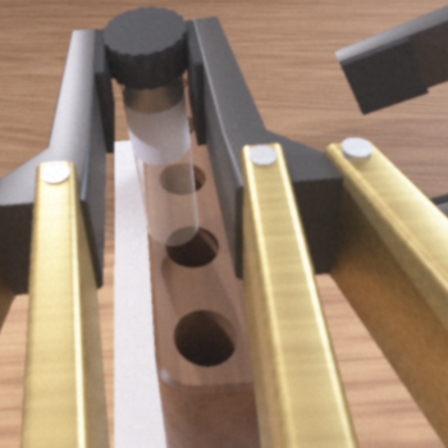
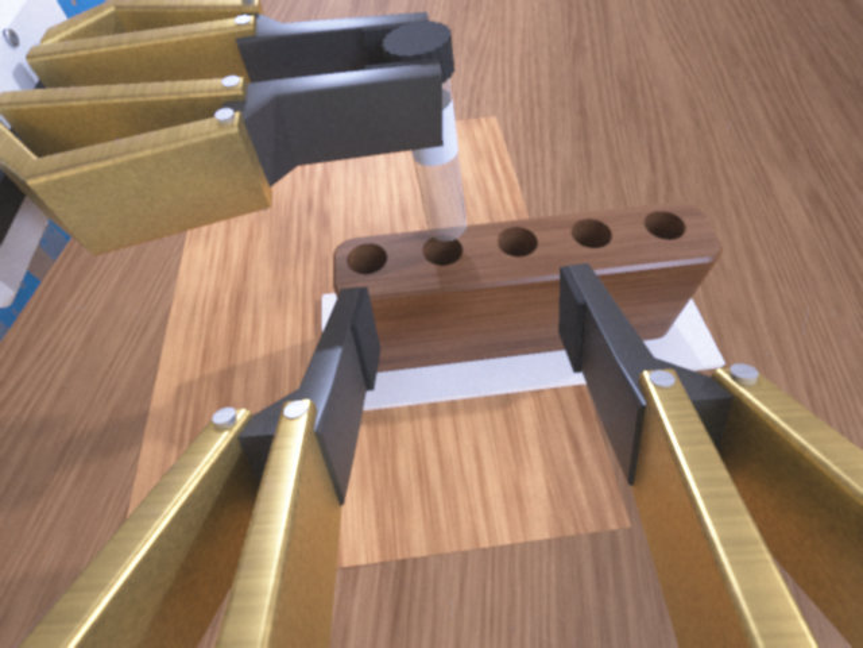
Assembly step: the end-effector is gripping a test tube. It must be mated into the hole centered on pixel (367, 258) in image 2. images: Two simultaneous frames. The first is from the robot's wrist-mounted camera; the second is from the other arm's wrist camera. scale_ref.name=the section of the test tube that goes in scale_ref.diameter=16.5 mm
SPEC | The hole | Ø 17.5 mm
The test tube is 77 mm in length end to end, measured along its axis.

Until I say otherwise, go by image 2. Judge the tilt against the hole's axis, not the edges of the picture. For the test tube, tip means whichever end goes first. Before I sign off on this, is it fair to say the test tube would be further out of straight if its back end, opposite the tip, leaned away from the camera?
Yes

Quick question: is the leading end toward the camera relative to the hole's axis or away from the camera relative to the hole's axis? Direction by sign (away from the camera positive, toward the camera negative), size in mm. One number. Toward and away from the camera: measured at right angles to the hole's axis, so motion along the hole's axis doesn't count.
5.9

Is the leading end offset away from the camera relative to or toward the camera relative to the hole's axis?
away

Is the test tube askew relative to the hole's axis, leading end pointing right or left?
right

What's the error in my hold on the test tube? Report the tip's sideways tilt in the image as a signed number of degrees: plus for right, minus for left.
6°
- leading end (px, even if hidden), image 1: (172, 225)
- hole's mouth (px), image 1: (205, 337)
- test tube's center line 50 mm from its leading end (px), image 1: (156, 112)
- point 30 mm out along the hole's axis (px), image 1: (201, 265)
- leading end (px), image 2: (447, 228)
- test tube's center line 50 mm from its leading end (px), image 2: (430, 121)
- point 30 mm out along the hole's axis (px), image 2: (355, 205)
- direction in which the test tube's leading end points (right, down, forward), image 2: [0.15, 0.57, 0.81]
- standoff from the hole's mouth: 6.9 mm
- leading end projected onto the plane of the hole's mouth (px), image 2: (447, 239)
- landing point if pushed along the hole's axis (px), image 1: (174, 240)

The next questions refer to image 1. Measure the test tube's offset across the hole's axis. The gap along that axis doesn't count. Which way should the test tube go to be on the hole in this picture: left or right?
right

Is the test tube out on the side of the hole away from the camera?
Yes
